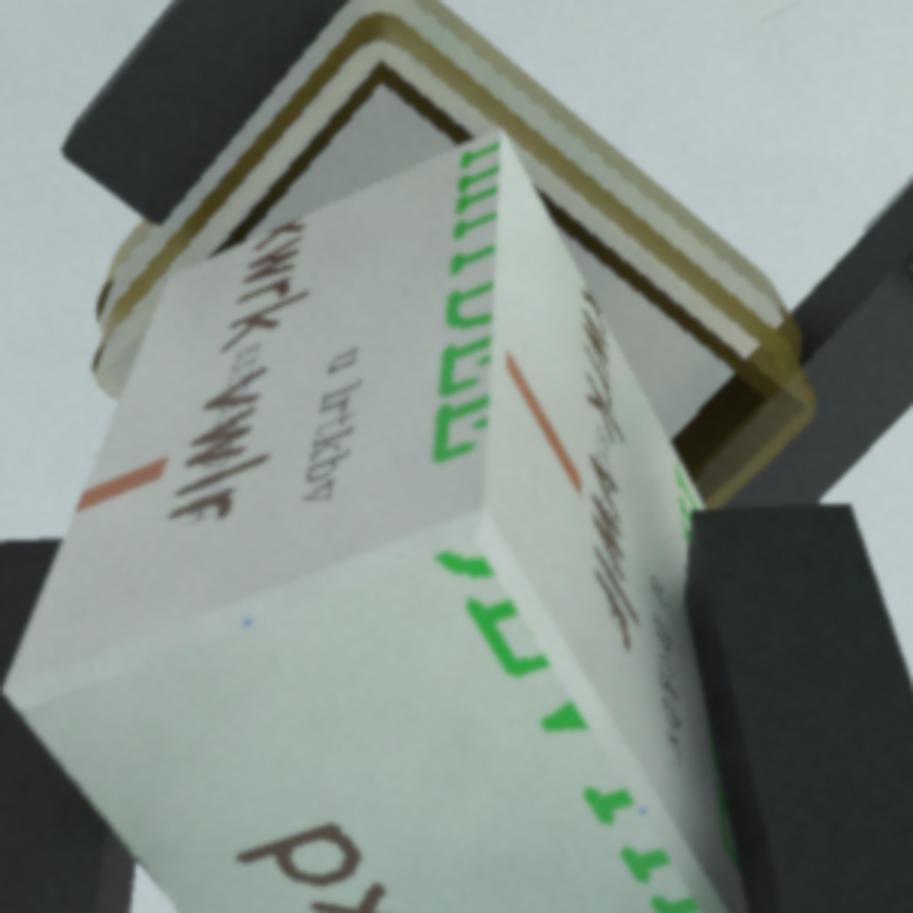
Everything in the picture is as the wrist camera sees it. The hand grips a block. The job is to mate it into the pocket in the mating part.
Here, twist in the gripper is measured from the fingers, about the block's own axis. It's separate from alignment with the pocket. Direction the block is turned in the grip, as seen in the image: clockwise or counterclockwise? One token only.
counterclockwise
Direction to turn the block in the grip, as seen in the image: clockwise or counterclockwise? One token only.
clockwise
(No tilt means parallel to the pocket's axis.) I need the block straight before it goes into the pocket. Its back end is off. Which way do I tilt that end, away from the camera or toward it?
Toward the camera.
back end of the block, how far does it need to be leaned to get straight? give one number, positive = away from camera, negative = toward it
-5°
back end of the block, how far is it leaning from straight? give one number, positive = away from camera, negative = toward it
+5°
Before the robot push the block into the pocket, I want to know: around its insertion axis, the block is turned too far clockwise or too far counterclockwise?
Too far clockwise
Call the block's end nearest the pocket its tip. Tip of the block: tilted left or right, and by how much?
Right by 5°
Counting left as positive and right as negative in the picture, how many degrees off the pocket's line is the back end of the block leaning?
5°
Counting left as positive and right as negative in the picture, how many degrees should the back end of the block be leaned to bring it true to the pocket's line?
-5°
